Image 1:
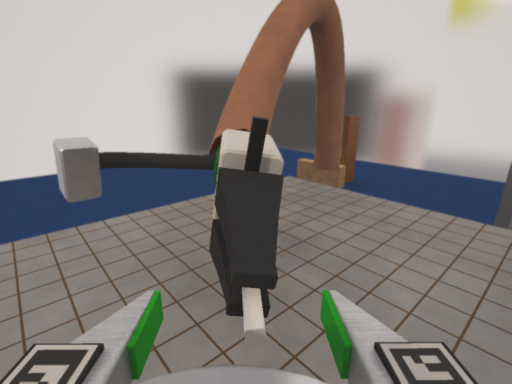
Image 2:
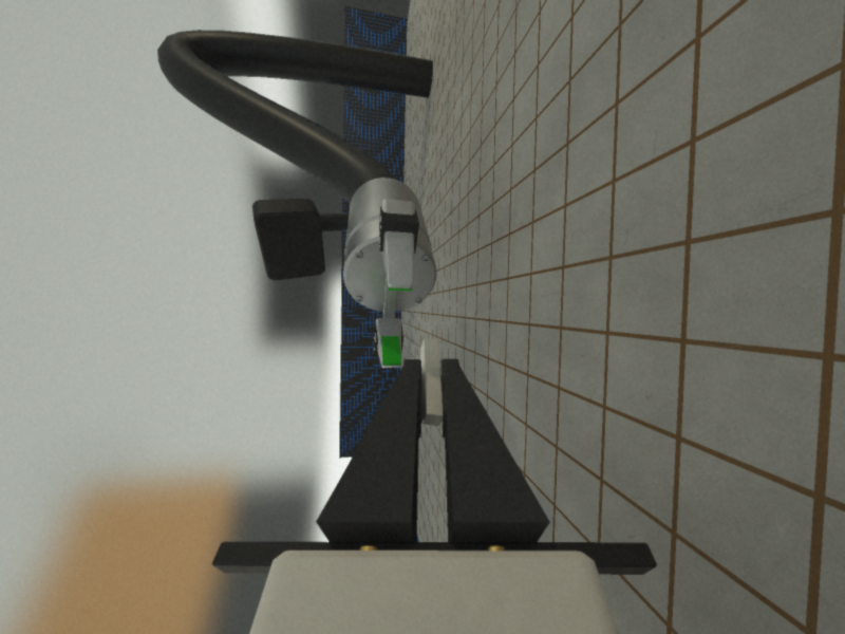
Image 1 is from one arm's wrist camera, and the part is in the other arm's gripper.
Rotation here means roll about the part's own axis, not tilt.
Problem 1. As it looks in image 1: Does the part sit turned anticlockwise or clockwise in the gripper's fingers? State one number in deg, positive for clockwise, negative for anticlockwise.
-16
